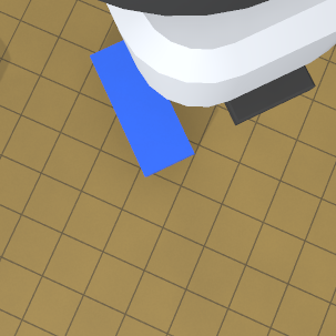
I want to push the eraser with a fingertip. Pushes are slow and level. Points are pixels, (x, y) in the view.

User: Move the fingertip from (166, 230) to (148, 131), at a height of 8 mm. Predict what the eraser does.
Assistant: It slides along with almost no turn.
